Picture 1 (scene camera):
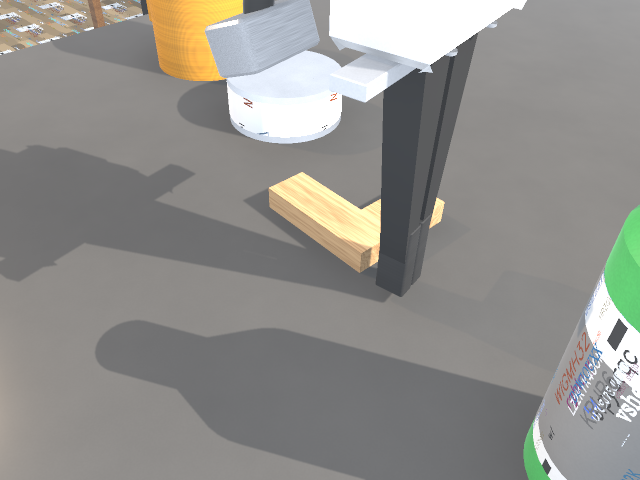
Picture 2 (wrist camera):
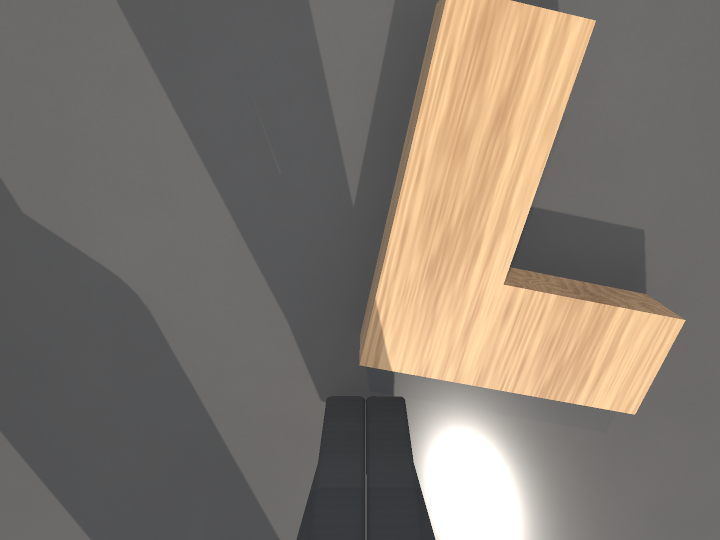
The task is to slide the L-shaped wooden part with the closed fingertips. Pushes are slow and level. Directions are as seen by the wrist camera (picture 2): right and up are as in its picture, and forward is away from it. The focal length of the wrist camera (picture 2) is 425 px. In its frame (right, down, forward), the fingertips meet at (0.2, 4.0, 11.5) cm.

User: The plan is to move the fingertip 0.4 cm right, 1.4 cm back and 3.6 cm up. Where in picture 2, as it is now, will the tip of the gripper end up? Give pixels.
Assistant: (383, 288)

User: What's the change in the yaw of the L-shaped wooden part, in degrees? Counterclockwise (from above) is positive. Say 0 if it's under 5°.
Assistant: -24
